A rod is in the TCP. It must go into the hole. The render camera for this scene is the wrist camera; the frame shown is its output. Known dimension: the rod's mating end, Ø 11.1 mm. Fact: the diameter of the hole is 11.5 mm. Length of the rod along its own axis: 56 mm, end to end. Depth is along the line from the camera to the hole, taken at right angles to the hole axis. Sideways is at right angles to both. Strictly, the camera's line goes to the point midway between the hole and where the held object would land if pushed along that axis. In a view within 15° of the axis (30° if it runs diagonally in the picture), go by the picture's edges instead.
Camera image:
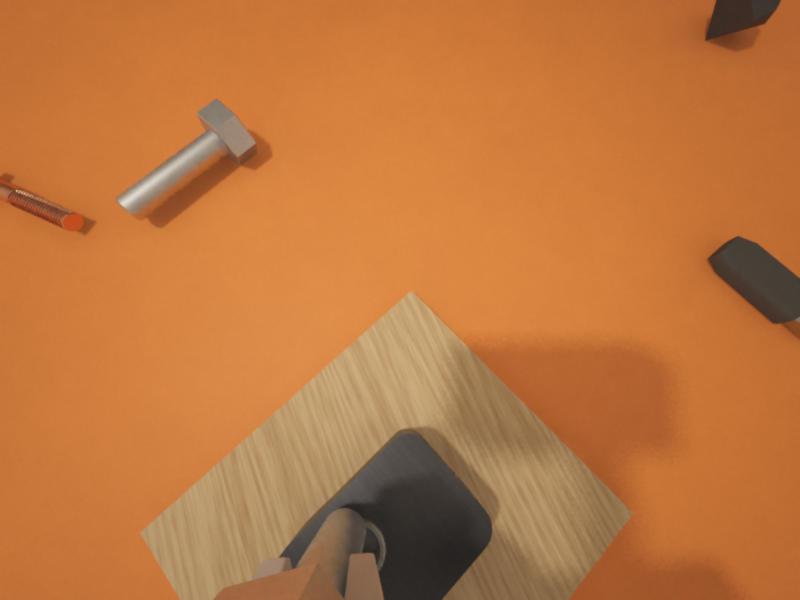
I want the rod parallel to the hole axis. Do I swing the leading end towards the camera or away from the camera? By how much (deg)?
0°
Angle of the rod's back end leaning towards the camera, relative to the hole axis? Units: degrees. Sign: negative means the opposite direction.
0
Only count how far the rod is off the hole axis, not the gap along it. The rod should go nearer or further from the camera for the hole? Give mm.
Further, 3.2 mm.
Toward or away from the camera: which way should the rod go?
Away from the camera
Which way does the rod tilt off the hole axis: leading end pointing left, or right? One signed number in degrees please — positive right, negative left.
0
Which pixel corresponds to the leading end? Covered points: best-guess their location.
[344, 532]
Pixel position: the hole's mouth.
[357, 551]
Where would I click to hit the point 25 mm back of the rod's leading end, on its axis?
[321, 584]
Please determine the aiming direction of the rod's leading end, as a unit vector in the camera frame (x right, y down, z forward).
[0.00, 0.29, 0.96]
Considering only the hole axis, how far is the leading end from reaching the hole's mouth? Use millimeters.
1.3 mm
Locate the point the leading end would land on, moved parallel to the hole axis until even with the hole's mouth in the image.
[345, 530]
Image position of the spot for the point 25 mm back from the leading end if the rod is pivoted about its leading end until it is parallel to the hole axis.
[321, 584]
